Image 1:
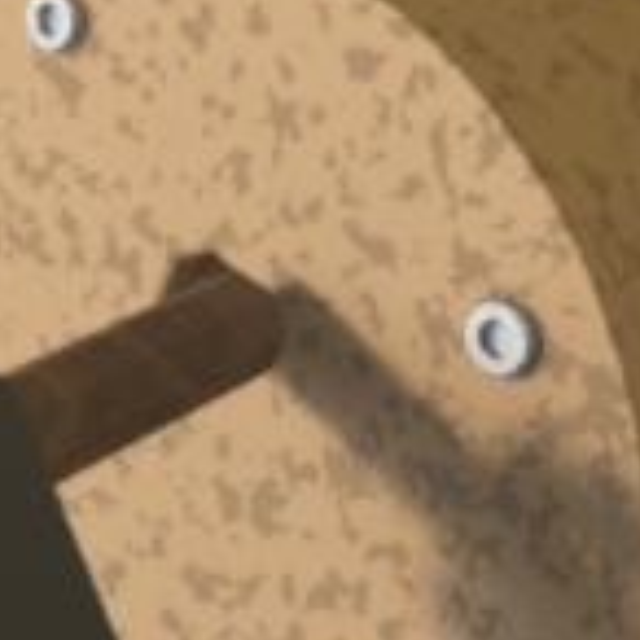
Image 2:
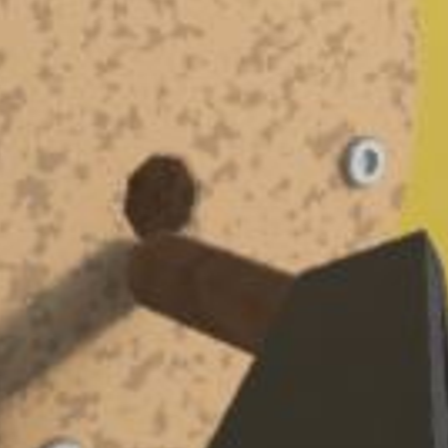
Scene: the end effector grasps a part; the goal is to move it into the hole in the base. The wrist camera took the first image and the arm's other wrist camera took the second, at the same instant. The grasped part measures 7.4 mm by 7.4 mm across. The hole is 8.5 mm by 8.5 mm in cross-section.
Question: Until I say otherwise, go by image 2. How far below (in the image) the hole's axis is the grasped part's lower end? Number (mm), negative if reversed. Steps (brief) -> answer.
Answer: Tip at (159, 268), hole at (162, 199)
Gap along the axis ≈ 3.8 mm
Pushed straight in, it lands at (136, 264)
Its miss has a component of 68.6 px down in the image
Scale that way ≈ 10.35 px/mm
Offset = 68.6 / 10.35 = 6.6 mm
Answer: 6.6

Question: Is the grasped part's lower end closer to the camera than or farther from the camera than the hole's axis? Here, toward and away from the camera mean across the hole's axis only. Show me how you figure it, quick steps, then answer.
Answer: Image 2: tip at (159, 268), hole at (162, 199)
Image 1: tip at (243, 322), hole at (203, 310)
Let g be the gap along the axis, d the offset away from image 2's camera, and s the offset downward in image 2
s ≈ 6.6 mm
In image 2 it looks 0.9 mm out along the axis: 0.59 g + 0.81 d - 0.02 s = 0.9
In image 1 it looks 1.4 mm across the axis (down is positive): -1.0 d - 0.02 s = 1.4
Solving: g = 3.9 mm, d = -1.5 mm
Answer: closer

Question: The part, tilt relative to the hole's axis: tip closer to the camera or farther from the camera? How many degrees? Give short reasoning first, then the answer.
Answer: Tip at (159, 268)
20 mm back along its center line: (258, 308)
If it were straight, that would be at (289, 295)
The difference has a component of 25.5 px closer to the camera
At about 8.61 px/mm, that's 25.5 / 8.61 = 3.0 mm
Its rear end leans asin(3.0 / 20) = 9° that way, so its tip points farther from the camera
Answer: farther, 9°

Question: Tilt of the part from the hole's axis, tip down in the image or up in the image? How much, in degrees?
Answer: up, 4°

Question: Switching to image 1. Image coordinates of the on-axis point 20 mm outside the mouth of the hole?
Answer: (27, 343)

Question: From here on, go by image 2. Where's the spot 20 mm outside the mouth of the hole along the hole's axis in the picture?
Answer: (289, 219)

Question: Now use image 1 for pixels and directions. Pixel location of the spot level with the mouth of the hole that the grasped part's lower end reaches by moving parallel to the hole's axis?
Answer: (275, 316)

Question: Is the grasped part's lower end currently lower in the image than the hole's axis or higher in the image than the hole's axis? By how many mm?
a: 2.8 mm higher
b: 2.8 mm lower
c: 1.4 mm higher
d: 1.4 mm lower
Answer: d

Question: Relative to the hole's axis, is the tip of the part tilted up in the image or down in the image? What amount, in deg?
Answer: up, 8°

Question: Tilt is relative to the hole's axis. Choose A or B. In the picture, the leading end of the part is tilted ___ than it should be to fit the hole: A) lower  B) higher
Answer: B
